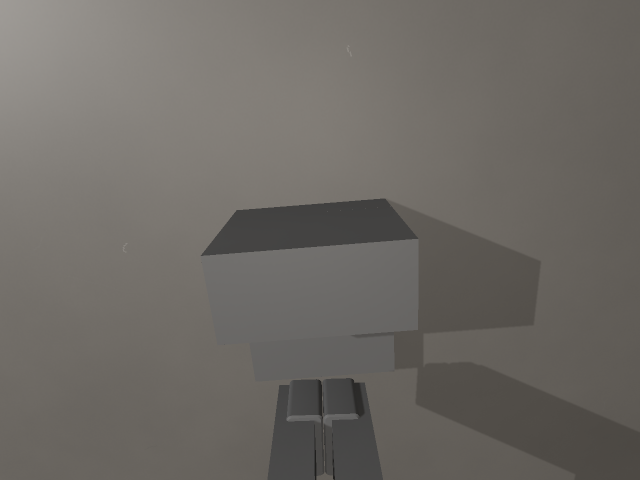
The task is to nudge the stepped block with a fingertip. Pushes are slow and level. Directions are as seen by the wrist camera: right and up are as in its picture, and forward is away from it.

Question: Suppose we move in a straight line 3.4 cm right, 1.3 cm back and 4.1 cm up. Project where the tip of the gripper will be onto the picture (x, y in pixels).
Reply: [438, 286]

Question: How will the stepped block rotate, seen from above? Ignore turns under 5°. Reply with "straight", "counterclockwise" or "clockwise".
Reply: counterclockwise

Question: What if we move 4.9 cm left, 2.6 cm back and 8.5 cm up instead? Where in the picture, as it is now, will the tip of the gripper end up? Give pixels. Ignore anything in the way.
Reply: [134, 124]

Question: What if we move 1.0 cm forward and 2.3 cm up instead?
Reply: [322, 331]

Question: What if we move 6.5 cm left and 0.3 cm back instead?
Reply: [118, 411]
